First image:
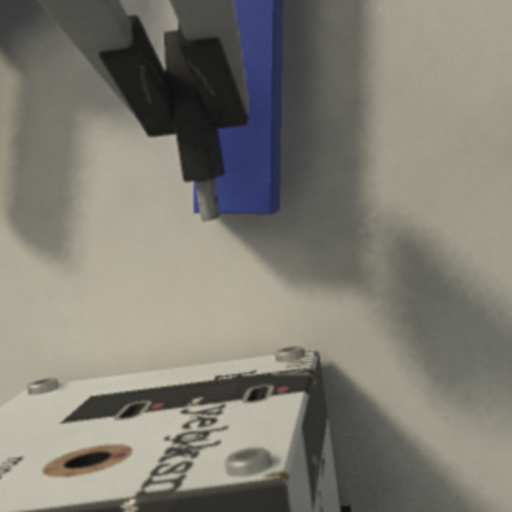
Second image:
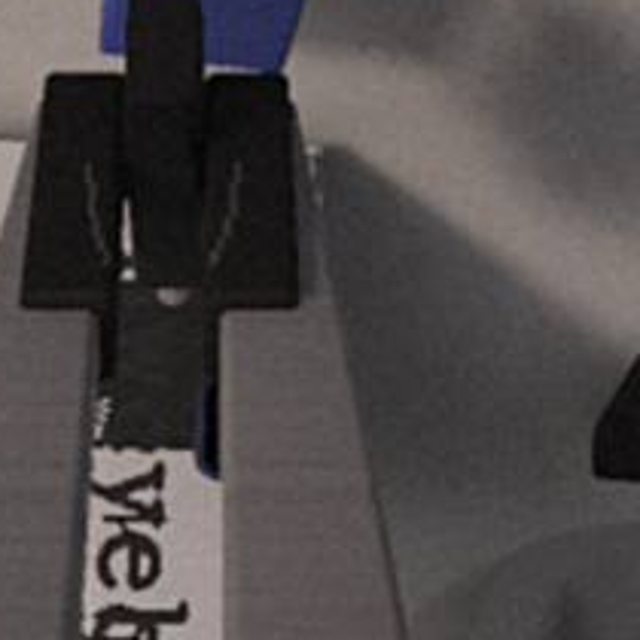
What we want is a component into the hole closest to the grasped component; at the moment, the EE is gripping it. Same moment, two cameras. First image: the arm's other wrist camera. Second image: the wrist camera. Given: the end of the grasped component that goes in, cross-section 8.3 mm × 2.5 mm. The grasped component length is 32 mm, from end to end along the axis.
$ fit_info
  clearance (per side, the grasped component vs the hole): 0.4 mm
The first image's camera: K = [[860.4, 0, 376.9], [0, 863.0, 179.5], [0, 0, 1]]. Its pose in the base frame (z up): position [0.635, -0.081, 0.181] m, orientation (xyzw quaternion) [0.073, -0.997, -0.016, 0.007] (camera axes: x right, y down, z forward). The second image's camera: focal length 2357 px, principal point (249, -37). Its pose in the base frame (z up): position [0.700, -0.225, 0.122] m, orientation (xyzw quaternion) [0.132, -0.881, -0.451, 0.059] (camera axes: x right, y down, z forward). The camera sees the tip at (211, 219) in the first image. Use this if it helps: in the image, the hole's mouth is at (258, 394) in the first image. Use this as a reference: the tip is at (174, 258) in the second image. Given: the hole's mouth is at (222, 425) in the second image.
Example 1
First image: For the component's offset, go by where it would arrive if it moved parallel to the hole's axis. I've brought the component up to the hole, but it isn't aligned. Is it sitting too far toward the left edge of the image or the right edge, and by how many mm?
The left edge, 3.9 mm
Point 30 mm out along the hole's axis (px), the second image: (224, 263)
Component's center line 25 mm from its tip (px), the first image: (188, 75)
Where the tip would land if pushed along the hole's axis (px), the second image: (178, 429)
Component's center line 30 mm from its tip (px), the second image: (161, 51)
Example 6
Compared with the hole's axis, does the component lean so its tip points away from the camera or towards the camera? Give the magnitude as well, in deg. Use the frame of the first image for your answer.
Away, 1°
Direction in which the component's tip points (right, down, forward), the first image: [0.14, 0.99, 0.05]
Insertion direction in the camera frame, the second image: [-0.02, 0.59, 0.81]
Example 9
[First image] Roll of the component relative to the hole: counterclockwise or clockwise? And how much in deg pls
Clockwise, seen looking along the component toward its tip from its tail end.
Counterclockwise, 1°
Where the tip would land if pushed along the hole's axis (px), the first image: (235, 397)
